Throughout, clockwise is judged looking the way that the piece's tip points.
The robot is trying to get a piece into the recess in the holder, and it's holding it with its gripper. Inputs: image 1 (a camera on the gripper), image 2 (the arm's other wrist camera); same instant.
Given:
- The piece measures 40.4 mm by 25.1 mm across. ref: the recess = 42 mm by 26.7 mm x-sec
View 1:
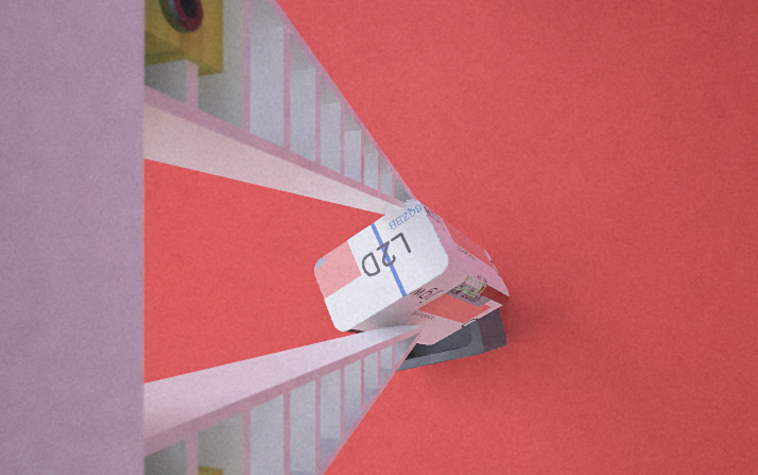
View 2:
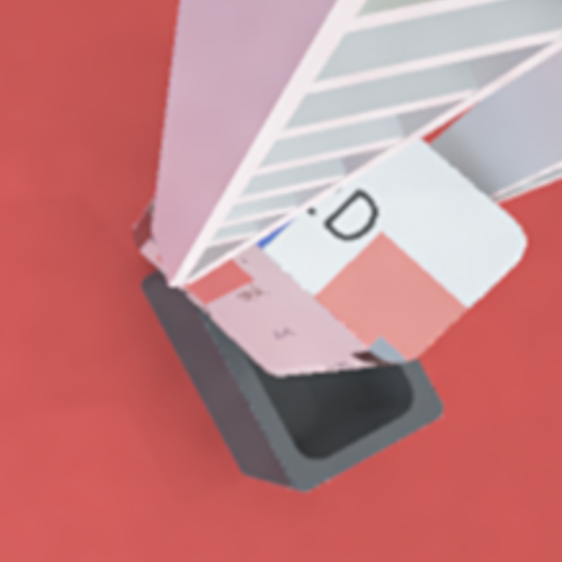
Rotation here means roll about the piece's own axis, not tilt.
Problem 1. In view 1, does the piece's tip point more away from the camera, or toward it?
Away
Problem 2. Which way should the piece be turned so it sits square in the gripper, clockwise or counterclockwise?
Clockwise
